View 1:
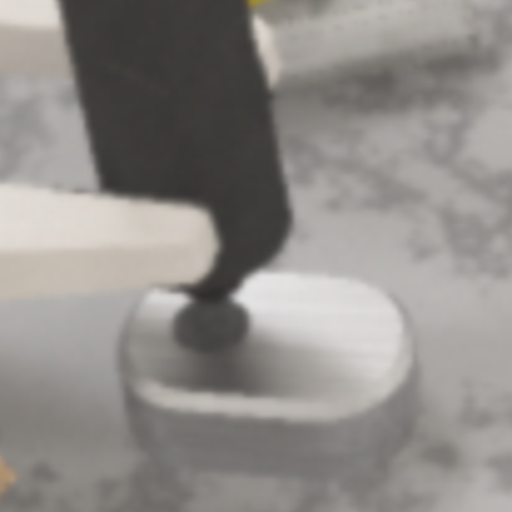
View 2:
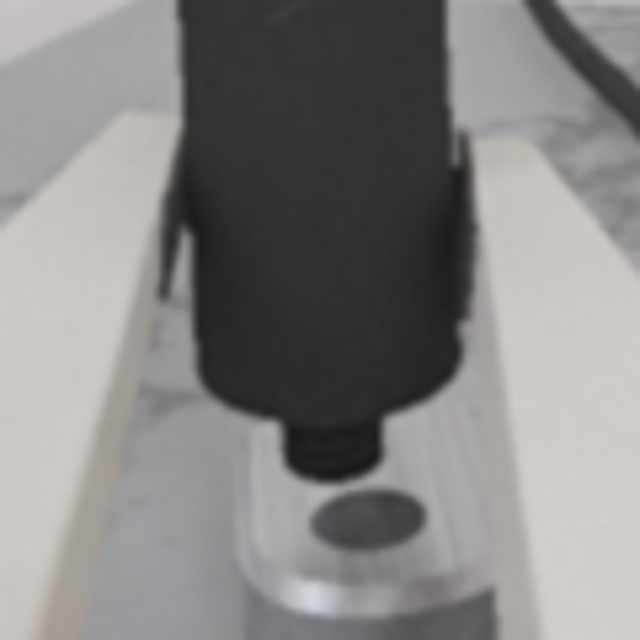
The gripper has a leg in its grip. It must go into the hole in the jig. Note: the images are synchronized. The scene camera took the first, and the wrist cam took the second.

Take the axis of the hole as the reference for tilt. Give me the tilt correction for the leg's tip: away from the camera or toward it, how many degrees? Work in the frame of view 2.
Toward the camera, 2°
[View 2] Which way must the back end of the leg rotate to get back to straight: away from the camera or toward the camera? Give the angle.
Away from the camera, 2°
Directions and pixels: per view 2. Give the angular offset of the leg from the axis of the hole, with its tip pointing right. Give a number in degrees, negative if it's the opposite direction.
-2
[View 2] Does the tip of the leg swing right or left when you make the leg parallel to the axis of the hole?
right
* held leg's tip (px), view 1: (213, 278)
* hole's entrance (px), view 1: (210, 324)
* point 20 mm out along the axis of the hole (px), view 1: (195, 219)
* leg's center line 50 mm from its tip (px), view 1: (154, 8)
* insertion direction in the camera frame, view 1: [0.05, 0.72, 0.69]
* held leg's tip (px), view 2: (333, 458)
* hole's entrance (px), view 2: (368, 519)
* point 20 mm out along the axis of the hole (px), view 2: (351, 316)
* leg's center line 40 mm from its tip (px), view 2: (314, 47)
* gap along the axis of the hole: 6.2 mm
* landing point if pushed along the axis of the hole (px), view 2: (339, 520)
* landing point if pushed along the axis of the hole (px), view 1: (217, 310)
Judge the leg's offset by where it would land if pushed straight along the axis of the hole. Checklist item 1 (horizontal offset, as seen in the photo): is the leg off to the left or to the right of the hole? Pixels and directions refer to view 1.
Right
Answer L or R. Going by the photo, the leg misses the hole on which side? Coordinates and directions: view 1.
R
